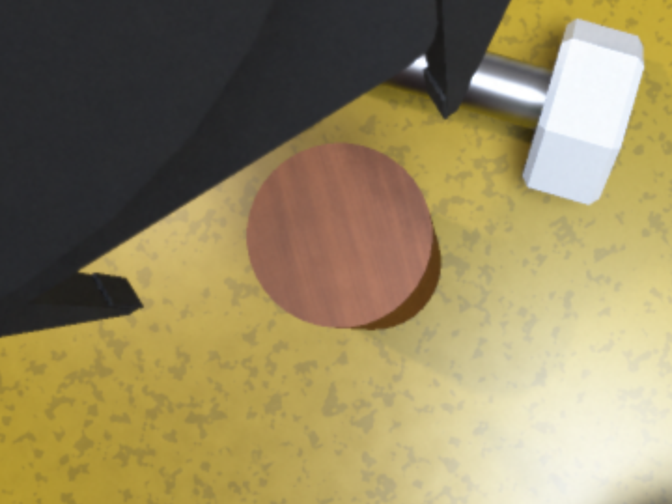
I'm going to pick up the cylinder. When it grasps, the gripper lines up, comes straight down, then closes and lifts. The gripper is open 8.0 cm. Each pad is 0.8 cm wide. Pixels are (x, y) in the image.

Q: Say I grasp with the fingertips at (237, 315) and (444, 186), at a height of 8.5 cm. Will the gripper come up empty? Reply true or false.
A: false
